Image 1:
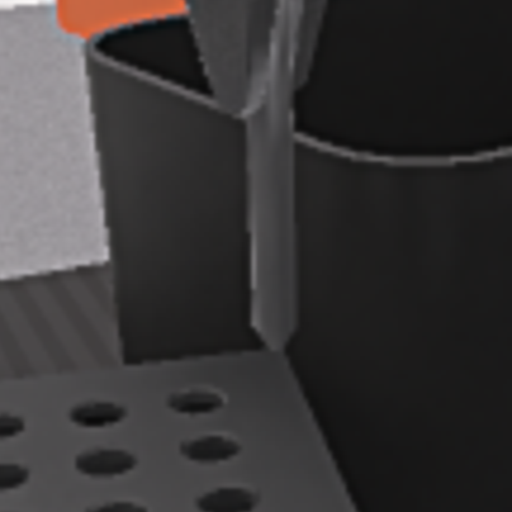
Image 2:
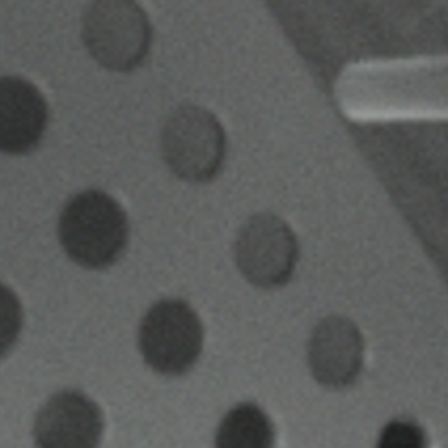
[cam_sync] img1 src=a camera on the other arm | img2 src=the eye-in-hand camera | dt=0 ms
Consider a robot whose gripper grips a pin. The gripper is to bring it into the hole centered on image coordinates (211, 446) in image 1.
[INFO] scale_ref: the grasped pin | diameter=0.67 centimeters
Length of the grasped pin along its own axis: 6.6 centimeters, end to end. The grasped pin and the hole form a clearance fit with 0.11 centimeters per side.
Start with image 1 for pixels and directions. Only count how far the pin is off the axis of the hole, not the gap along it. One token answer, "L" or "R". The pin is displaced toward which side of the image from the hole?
R
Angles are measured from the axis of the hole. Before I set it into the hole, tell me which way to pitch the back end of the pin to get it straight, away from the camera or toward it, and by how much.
Away from the camera by 2.0°
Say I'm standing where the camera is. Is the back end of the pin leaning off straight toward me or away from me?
Toward
